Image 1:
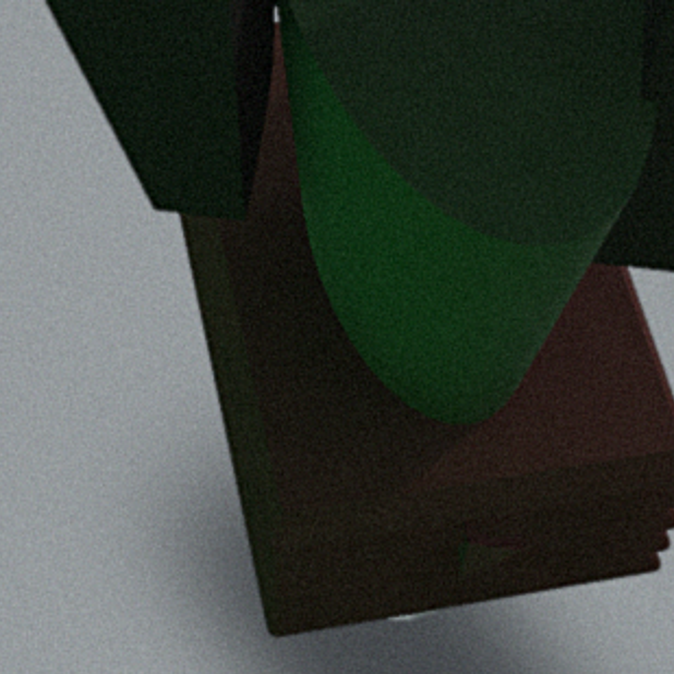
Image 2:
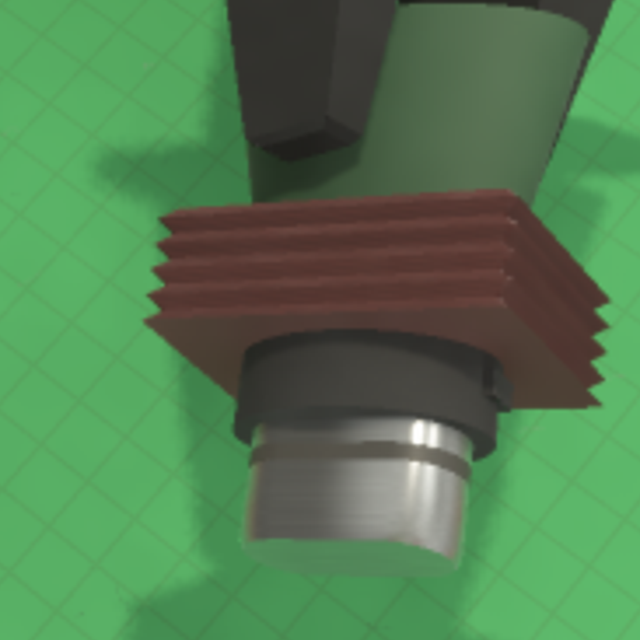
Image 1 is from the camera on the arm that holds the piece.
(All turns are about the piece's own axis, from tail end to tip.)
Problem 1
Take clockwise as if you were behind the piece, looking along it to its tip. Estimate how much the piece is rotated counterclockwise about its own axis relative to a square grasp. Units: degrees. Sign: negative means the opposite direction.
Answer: 19
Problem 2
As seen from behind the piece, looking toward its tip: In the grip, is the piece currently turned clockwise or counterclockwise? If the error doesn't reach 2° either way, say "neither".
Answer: counterclockwise
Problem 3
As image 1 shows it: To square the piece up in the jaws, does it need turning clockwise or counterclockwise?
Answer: clockwise
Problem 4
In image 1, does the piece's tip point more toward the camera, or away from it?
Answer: away
